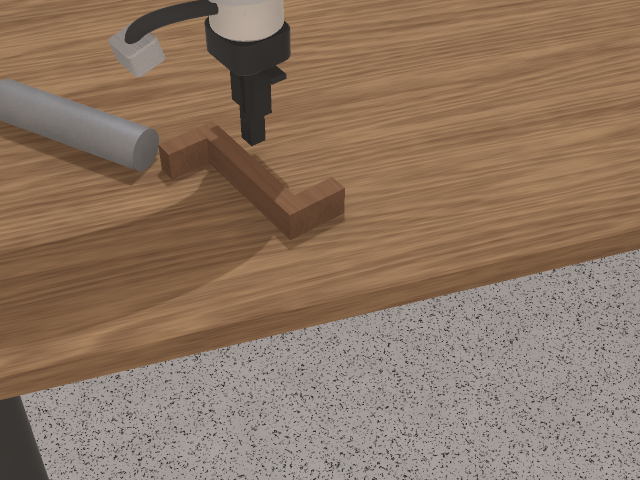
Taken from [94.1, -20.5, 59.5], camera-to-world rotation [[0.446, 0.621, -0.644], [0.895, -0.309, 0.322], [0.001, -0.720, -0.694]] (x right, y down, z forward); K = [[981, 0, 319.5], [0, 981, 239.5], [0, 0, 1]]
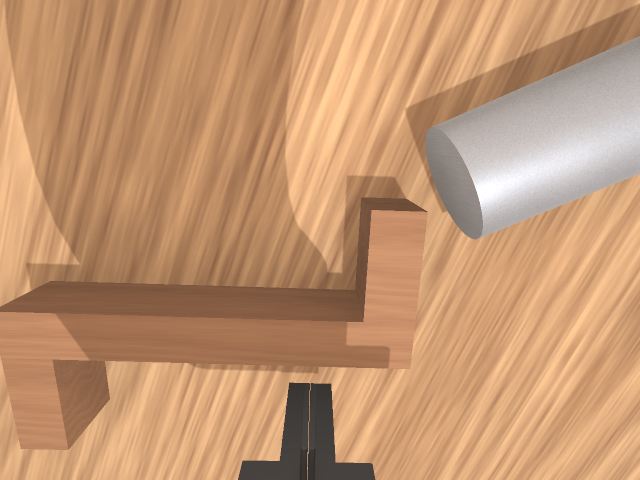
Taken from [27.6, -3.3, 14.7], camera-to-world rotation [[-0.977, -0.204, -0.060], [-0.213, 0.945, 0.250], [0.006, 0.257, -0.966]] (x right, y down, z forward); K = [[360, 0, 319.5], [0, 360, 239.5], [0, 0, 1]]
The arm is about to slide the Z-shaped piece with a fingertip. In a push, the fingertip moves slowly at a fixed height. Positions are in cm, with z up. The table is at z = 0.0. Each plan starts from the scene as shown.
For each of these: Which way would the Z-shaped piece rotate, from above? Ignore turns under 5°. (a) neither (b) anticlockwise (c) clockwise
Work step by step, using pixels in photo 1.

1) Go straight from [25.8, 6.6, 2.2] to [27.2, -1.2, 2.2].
Center of mass: [250, 178]
Path: [253, 139] to [180, 171]
Looking along the push, its line passes 3.8 cm right of the center of mass.
Pushing on the right turns it counterclockwise.
Answer: b

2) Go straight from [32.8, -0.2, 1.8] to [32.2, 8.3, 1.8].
Center of mass: [250, 178]
Path: [215, 208] to [299, 176]
Looking along the push, its line passes 2.4 cm right of the center of mass.
Pushing on the right turns it counterclockwise.
Answer: b

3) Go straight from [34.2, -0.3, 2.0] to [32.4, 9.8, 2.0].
Center of mass: [250, 178]
Path: [220, 216] to [314, 171]
Looking along the push, its line passes 3.3 cm right of the center of mass.
Pushing on the right turns it counterclockwise.
Answer: b
